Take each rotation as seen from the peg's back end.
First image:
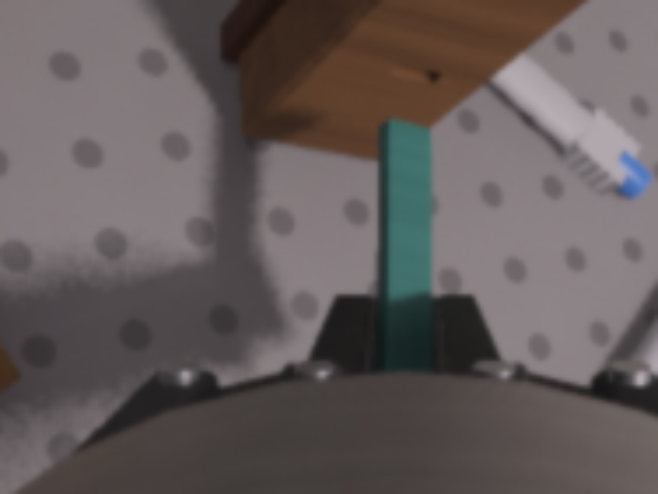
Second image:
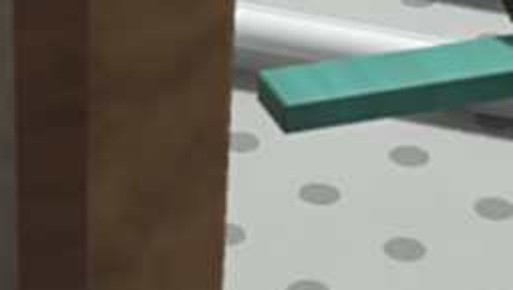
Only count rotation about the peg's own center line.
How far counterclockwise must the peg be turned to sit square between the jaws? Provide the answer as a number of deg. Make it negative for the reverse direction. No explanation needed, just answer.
30.6
